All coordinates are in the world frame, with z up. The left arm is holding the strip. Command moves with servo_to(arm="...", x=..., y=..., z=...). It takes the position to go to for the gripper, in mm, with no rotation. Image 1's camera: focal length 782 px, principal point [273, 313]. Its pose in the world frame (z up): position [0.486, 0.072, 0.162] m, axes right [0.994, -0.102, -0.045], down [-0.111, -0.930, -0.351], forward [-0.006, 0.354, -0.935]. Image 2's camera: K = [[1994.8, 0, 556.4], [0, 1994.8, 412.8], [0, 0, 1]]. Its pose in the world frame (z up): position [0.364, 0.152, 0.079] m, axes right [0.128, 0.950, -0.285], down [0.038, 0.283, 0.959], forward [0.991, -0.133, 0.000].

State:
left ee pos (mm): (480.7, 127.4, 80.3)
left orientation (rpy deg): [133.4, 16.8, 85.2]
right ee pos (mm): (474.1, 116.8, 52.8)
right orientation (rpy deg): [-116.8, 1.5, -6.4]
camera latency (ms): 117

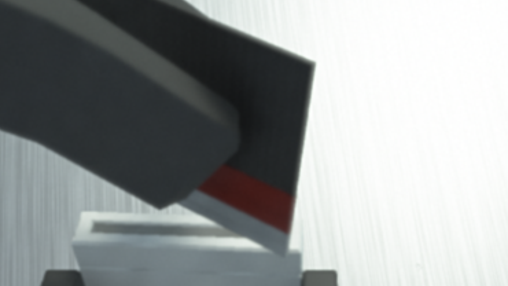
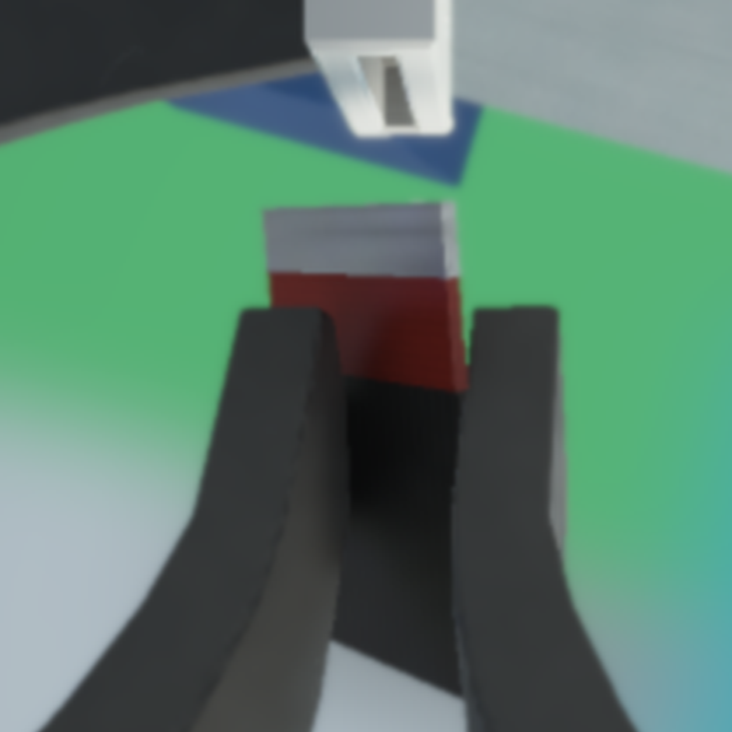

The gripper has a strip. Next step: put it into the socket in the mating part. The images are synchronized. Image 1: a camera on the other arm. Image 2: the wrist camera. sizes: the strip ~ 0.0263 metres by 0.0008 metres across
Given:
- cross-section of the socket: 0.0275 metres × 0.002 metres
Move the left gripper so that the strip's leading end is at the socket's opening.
servo_to(arm="left", x=478.1, y=128.5, z=74.0)
